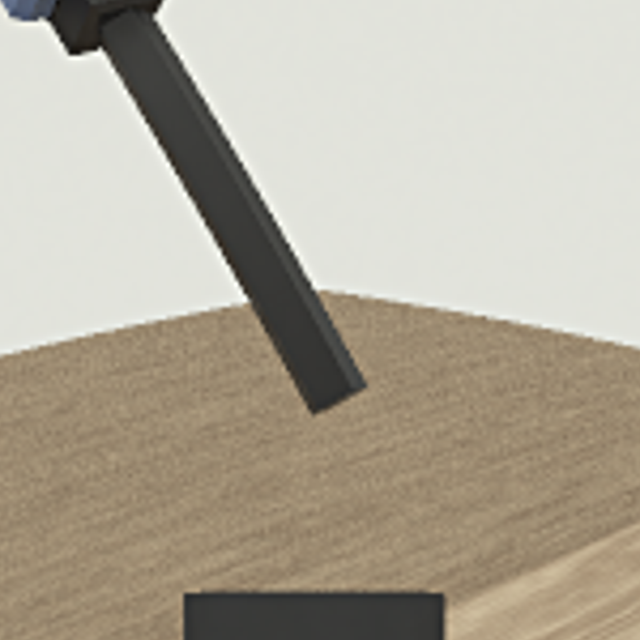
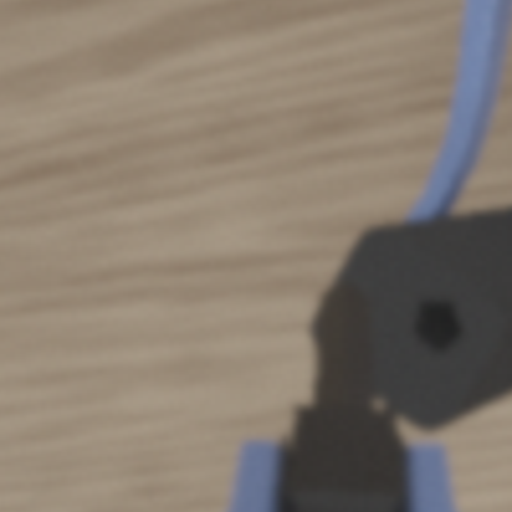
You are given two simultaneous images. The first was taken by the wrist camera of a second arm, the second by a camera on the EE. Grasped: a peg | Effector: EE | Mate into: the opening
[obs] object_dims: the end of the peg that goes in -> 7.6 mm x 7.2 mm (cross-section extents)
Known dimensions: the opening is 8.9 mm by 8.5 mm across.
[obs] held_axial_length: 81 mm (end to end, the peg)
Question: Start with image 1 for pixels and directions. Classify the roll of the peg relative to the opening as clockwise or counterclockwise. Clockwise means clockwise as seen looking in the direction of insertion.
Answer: Counterclockwise

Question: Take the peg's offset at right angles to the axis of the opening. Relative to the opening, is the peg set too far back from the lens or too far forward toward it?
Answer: Too far forward toward the lens, 2 mm.

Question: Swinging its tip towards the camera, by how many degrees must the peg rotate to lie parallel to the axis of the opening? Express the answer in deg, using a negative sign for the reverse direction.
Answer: +6

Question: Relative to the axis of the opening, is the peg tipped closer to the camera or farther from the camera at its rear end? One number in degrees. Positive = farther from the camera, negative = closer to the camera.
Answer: -6

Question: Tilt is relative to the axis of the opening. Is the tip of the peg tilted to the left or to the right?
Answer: The tip is tilted to the right.

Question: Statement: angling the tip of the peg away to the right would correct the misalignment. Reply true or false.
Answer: false
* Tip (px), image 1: [339, 401]
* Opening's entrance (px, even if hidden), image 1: [275, 594]
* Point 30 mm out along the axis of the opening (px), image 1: [275, 348]
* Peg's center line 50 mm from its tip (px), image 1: [144, 60]
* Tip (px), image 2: [344, 304]
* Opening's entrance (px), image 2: [436, 325]
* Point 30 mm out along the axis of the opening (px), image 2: [353, 352]
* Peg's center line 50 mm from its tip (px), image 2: [343, 429]
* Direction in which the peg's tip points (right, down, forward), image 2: [-0.02, -0.39, 0.92]
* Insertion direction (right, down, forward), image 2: [0.44, -0.21, 0.87]
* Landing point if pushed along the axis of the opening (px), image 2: [408, 287]
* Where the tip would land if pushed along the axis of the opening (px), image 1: [339, 593]
